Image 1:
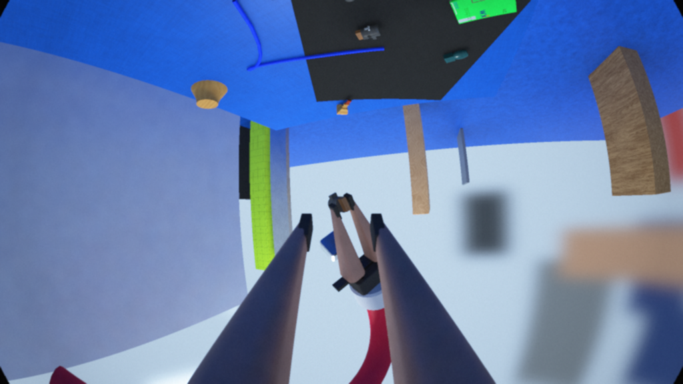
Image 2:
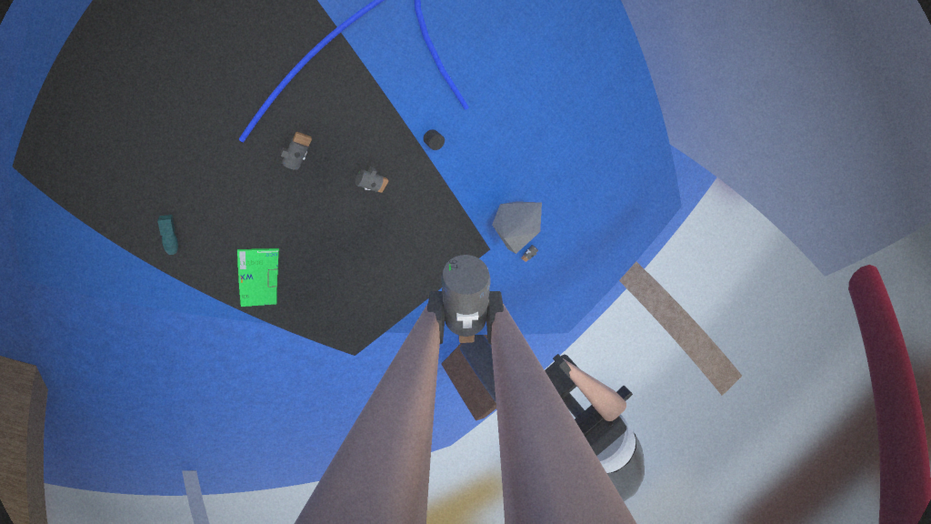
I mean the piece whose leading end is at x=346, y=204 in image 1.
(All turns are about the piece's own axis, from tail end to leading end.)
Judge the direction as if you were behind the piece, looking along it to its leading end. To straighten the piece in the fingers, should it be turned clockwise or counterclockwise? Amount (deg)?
Clockwise, 4°
